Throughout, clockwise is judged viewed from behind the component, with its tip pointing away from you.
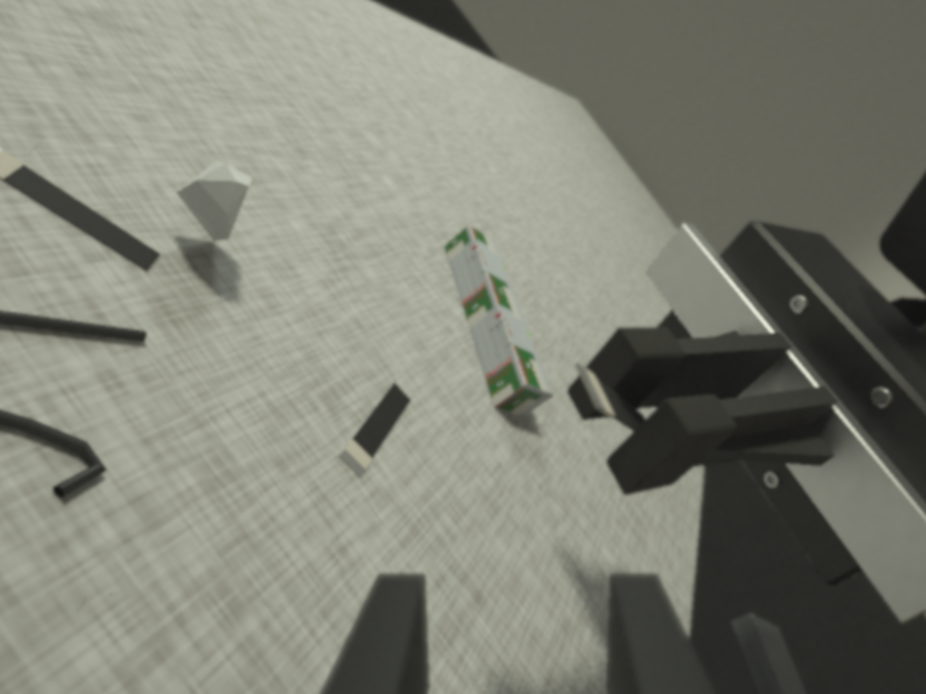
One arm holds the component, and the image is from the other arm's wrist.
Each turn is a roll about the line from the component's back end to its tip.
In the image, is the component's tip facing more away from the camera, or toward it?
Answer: toward
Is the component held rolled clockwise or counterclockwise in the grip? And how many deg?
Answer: counterclockwise, 4.1°
